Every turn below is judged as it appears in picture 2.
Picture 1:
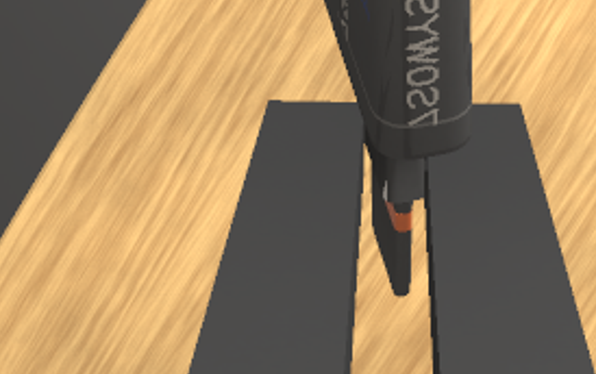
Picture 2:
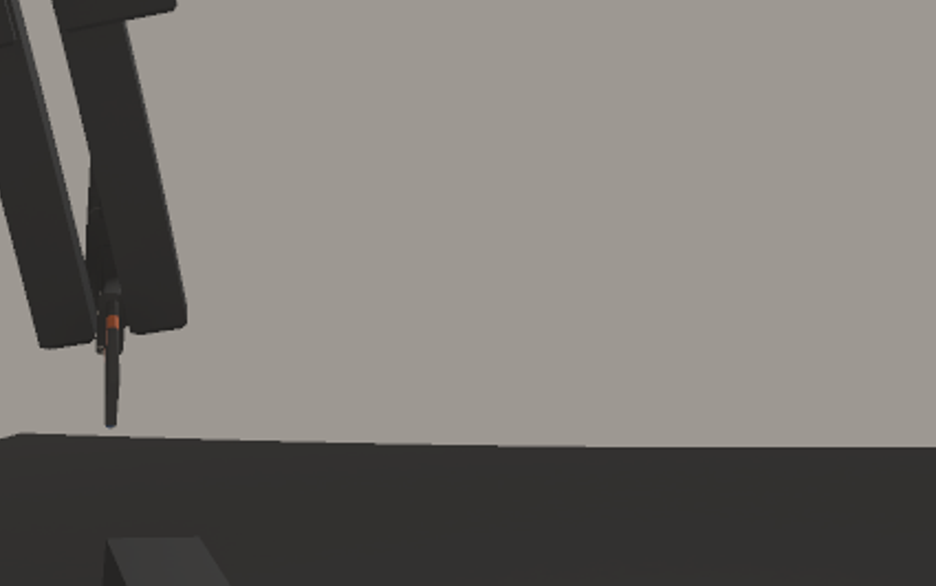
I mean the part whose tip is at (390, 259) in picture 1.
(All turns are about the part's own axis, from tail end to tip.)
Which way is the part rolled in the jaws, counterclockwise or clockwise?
clockwise

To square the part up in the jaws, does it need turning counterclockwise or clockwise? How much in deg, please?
counterclockwise, 15°
